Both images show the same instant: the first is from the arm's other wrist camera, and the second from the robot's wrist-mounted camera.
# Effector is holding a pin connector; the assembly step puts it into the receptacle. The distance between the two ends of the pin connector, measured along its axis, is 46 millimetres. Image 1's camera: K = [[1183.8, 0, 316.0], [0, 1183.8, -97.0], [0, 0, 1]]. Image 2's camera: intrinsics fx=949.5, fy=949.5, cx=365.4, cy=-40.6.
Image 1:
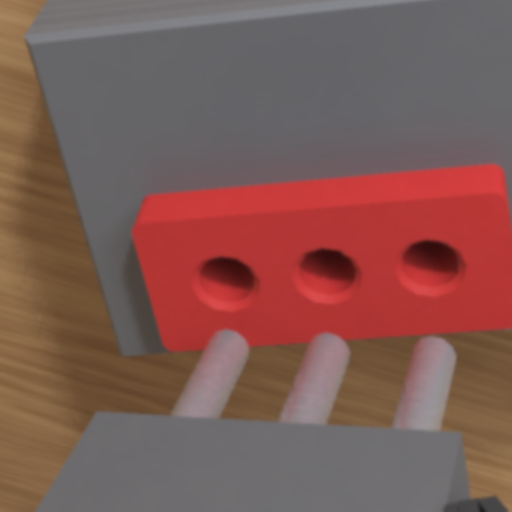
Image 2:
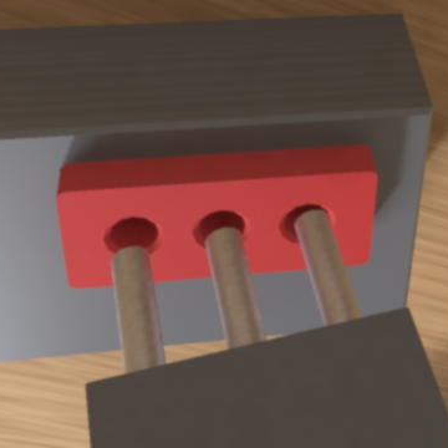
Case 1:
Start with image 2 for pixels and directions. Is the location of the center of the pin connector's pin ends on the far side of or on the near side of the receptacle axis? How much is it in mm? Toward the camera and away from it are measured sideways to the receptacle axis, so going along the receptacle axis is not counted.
near side, 5 mm
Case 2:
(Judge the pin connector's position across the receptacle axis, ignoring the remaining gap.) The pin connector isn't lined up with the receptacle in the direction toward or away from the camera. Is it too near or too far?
Too near
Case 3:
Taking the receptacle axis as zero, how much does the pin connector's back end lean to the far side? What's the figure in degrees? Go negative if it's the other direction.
+7
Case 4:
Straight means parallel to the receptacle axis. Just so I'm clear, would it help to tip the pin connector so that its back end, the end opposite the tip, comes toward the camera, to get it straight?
Yes
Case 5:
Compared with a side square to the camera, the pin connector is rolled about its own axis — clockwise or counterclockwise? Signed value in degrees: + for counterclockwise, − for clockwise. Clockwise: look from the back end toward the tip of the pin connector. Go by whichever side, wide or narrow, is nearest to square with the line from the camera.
-7
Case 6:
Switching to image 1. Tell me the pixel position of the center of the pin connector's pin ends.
(329, 351)
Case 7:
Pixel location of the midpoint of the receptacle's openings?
(326, 276)
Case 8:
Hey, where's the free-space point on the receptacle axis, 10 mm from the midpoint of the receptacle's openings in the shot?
(318, 339)
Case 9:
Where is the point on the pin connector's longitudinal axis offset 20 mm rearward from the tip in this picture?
(278, 484)
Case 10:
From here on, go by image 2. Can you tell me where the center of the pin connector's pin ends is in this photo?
(223, 239)
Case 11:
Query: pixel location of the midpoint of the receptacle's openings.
(222, 230)
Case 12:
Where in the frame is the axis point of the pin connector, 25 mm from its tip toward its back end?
(265, 423)
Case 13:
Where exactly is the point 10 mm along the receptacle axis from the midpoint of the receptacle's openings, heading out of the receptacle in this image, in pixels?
(224, 289)
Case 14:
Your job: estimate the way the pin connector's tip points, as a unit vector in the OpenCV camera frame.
[-0.30, -0.61, 0.73]
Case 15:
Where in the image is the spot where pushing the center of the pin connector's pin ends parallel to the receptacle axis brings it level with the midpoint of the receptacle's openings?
(222, 204)
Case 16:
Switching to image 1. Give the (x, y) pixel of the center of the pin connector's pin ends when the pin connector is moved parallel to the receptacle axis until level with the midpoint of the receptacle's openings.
(333, 312)
